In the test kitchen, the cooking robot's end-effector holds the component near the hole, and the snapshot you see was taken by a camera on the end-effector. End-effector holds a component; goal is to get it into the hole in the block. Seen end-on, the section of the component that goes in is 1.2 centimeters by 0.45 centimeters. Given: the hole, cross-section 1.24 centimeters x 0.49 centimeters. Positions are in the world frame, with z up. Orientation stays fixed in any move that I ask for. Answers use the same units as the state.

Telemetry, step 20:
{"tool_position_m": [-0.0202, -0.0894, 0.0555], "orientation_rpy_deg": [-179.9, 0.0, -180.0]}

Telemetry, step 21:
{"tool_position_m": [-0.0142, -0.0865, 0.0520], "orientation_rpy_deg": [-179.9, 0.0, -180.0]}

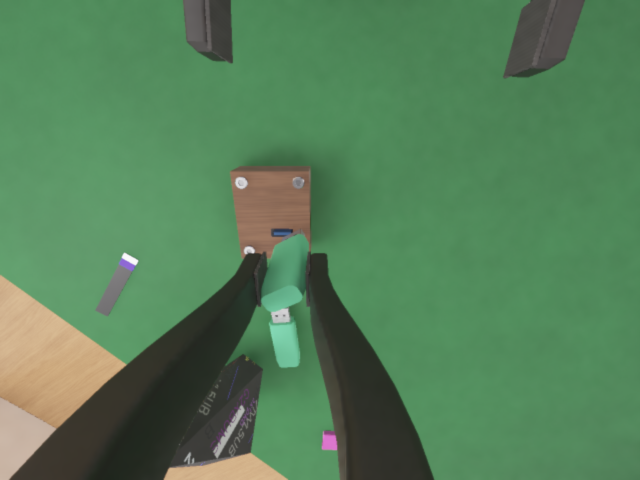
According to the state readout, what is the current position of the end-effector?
[-0.0142, -0.0865, 0.0520]

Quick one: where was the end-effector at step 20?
[-0.0202, -0.0894, 0.0555]
